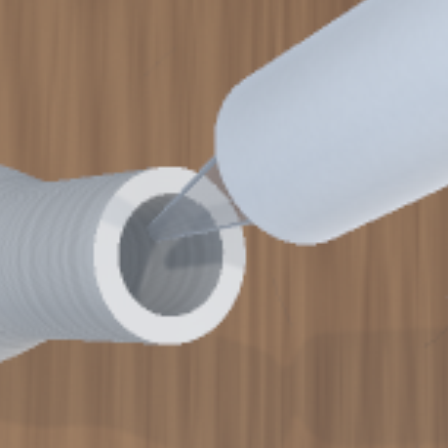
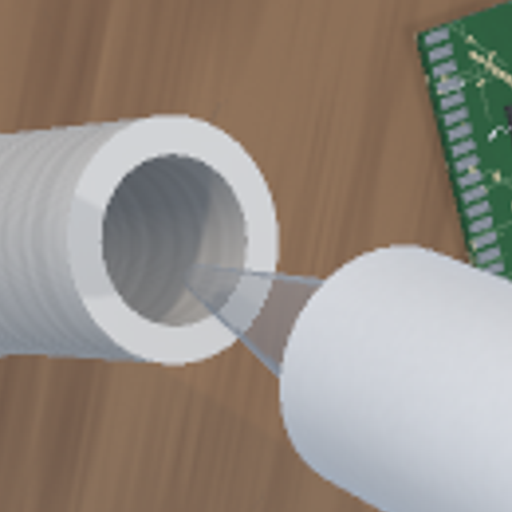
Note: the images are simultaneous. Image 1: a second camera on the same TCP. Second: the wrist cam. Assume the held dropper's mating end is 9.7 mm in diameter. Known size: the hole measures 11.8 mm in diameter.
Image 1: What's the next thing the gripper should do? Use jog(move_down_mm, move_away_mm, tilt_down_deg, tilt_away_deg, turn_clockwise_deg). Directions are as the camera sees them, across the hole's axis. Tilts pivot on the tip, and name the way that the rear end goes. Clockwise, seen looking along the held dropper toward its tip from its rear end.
jog(2.3, 1.7, 13, 1, 0)
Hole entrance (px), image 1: [171, 254]
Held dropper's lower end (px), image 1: [157, 231]
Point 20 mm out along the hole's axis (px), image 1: [287, 249]
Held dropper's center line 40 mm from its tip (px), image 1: [398, 97]
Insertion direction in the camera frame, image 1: [-0.54, 0.16, 0.83]
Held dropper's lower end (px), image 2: [195, 277]
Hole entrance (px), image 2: [175, 241]
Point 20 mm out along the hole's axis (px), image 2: [336, 237]
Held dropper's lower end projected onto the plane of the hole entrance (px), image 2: [192, 277]
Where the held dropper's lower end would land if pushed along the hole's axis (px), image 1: [155, 231]
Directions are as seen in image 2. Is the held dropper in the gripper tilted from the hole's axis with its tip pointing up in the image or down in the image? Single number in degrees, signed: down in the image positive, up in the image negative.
-13
